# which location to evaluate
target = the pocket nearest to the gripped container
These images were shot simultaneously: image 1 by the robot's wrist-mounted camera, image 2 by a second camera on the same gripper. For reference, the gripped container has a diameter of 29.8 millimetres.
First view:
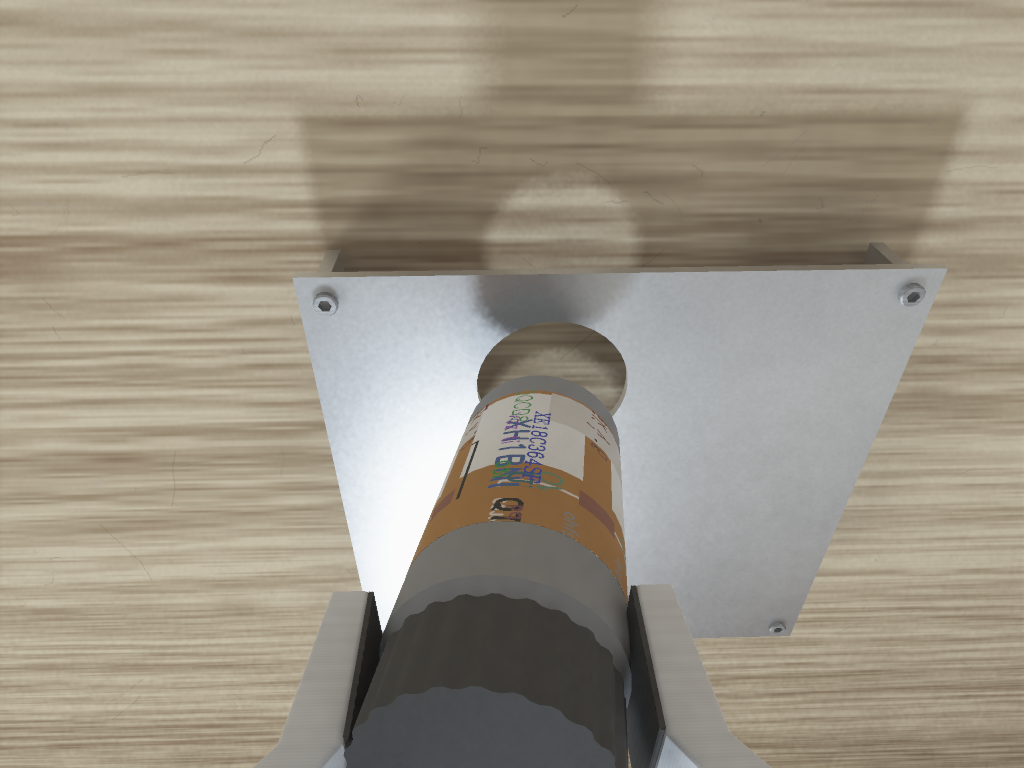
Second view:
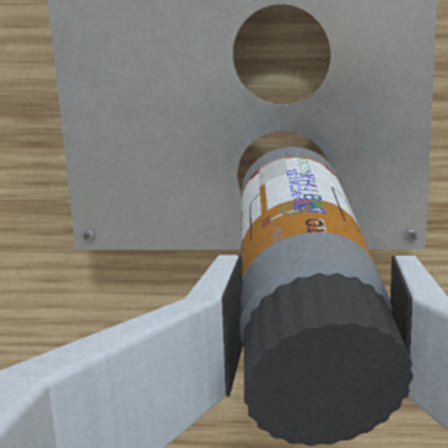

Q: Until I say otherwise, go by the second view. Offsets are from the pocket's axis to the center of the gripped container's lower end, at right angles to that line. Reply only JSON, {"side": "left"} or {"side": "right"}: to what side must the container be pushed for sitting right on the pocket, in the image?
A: {"side": "left"}
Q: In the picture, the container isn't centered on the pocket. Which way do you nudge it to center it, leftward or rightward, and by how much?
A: Leftward, 3 mm
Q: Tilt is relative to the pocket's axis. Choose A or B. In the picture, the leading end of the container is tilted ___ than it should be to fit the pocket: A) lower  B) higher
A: B
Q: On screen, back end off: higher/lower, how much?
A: Lower, 12°
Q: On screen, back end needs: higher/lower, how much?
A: Higher, 12°
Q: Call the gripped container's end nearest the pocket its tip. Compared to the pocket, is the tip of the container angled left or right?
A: Left.
